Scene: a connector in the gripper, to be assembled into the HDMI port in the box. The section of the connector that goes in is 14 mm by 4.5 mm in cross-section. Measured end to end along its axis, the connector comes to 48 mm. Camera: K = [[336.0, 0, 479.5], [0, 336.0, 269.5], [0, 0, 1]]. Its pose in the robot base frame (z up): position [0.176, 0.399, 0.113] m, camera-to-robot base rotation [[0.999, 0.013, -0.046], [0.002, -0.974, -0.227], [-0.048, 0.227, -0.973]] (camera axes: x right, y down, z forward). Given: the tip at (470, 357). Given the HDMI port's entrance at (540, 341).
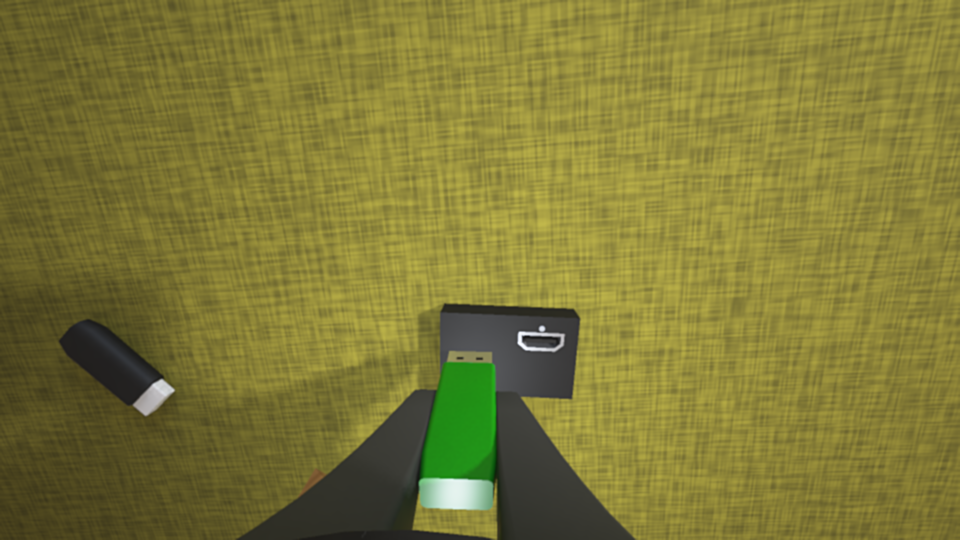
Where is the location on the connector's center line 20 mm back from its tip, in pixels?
(466, 397)
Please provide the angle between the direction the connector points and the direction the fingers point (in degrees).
0
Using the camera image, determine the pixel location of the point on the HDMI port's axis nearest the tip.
(546, 359)
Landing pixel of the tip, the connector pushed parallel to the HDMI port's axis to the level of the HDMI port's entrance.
(473, 340)
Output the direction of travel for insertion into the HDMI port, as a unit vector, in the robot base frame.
[0.00, 0.00, -1.00]
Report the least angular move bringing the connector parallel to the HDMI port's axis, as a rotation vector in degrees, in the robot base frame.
[-5, -1, 0]
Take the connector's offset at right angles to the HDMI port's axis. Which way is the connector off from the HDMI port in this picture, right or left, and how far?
Left, 25 mm
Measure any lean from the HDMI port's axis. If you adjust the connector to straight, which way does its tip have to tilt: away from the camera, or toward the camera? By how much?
Away from the camera, 5 degrees
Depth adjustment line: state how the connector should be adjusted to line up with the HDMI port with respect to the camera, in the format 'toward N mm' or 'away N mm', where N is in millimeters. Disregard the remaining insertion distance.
away 2 mm
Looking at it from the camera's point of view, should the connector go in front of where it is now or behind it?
behind
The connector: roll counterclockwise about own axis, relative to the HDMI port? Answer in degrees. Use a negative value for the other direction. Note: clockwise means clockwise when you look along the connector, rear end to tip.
1
